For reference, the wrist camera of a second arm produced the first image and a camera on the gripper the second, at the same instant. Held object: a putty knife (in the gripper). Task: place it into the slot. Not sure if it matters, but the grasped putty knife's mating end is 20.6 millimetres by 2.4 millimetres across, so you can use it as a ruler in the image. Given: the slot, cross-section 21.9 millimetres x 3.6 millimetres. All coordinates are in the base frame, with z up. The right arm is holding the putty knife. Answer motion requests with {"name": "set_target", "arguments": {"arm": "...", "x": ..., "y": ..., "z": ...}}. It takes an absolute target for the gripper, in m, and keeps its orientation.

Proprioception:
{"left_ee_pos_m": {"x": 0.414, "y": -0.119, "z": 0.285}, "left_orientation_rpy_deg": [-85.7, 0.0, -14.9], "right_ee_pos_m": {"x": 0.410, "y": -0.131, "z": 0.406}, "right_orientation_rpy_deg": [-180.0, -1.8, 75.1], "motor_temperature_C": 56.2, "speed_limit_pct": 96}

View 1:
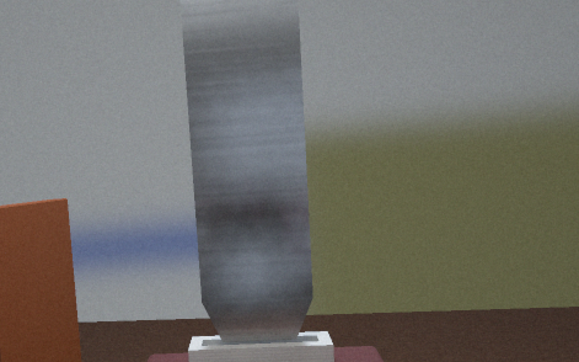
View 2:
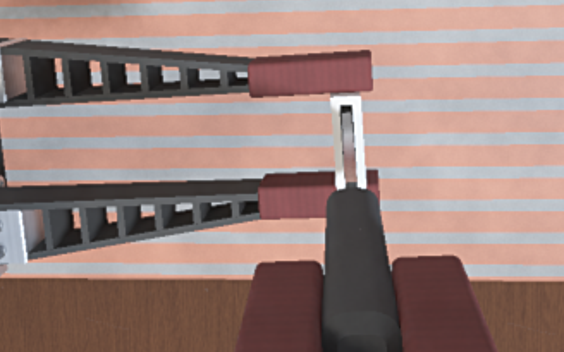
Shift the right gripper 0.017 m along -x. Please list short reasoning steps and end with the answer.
Now at {"x": 0.410, "y": -0.131, "z": 0.406}
Move by {"x": -0.017, "y": 0.000, "z": 0.000}
x: 0.410 - 0.017 = 0.393
y: -0.131 + 0.000 = -0.131
z: 0.406 + 0.000 = 0.406
Answer: {"name": "set_target", "arguments": {"arm": "right", "x": 0.393, "y": -0.131, "z": 0.406}}
